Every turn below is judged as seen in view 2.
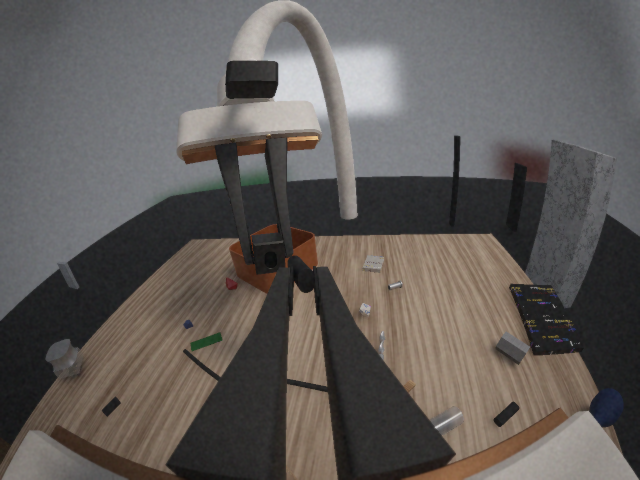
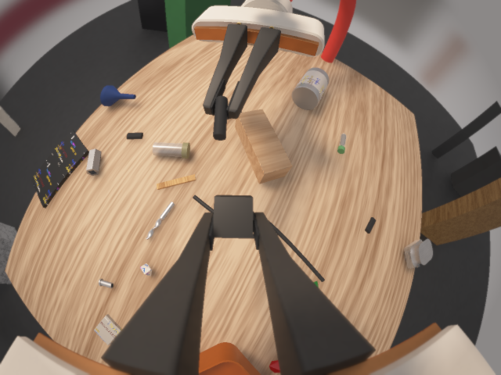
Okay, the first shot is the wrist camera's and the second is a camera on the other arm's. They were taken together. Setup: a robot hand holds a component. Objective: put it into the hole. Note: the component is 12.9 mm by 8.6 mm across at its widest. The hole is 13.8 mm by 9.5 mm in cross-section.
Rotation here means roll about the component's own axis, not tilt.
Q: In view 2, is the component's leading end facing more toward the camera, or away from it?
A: Toward
